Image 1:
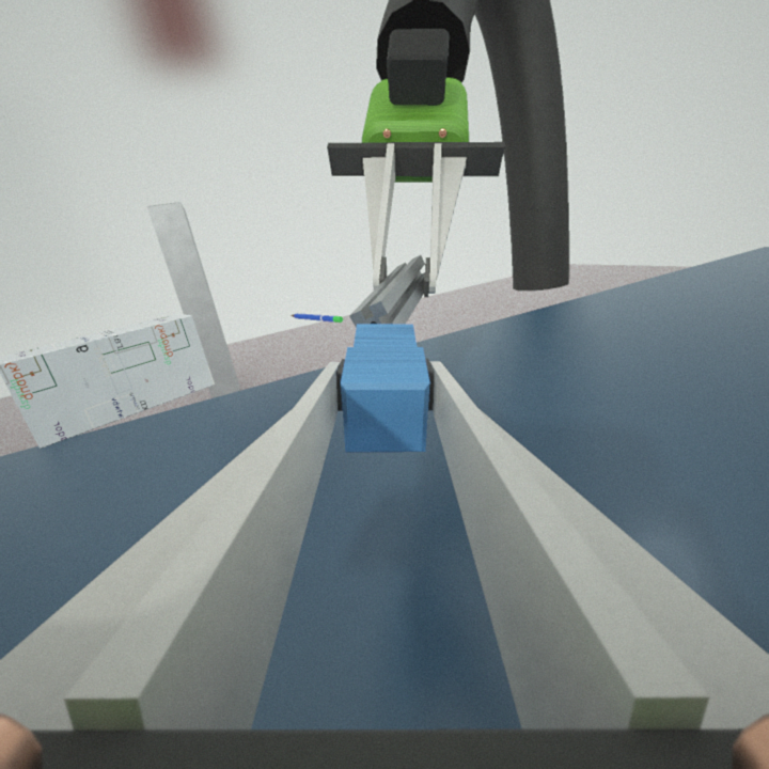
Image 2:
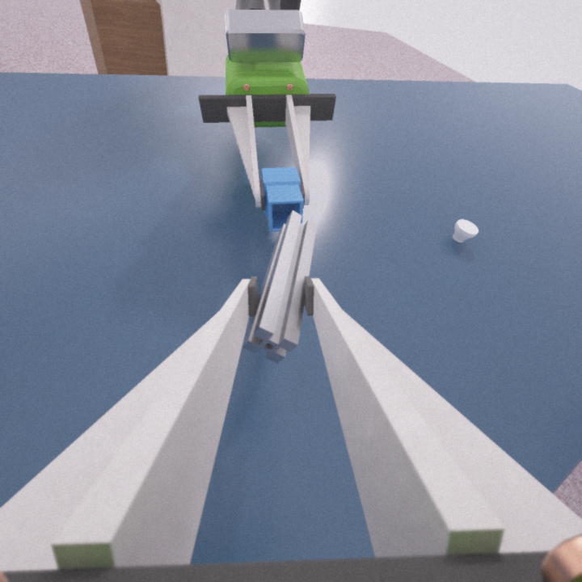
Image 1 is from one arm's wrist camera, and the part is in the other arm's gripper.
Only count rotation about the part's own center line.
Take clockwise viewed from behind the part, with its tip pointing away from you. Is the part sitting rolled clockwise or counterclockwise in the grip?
clockwise
